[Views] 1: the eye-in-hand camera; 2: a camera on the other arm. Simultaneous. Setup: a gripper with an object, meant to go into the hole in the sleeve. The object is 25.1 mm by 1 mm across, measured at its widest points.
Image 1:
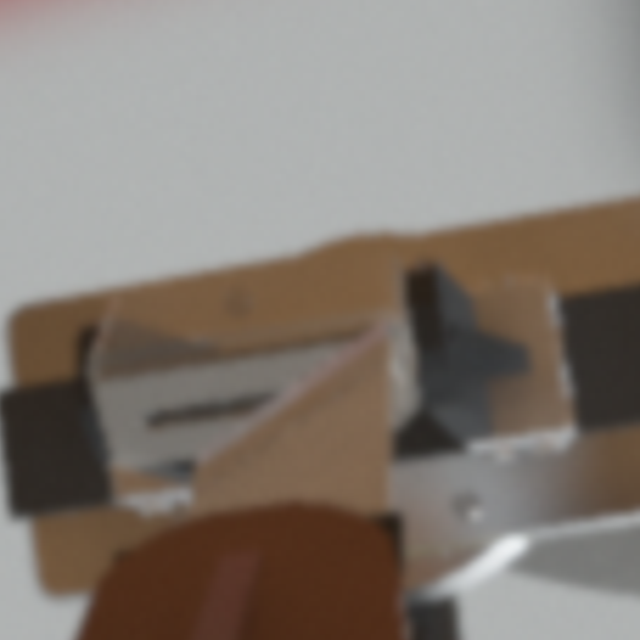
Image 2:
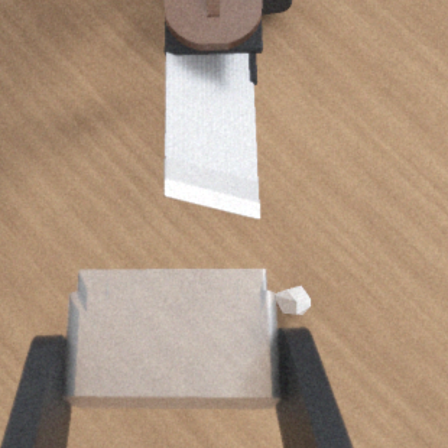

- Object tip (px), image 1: [293, 389]
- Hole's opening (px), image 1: [248, 405]
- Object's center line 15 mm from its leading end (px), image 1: [285, 458]
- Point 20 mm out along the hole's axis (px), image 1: [235, 487]
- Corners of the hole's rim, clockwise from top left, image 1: [141, 414], [354, 380], [358, 396], [145, 428]
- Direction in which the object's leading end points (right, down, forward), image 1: [0.07, -0.44, 0.90]
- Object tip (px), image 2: [213, 208]
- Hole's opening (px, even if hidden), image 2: [172, 280]
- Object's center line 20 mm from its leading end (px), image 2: [212, 134]
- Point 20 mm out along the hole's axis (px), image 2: [173, 192]
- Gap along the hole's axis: 22.4 mm
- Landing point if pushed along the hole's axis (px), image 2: [214, 299]
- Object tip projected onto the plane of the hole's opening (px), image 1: [303, 304]
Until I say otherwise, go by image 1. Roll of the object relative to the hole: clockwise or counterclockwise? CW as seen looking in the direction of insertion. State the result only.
Counterclockwise
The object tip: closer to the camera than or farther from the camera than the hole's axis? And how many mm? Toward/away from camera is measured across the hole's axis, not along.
14.0 mm closer
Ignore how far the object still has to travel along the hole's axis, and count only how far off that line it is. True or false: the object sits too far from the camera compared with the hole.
False
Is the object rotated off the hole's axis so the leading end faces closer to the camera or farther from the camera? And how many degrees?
0 deg
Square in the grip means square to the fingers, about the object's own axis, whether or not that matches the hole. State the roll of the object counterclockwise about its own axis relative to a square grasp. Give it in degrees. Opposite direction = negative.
28
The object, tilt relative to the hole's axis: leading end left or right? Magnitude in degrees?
0 deg
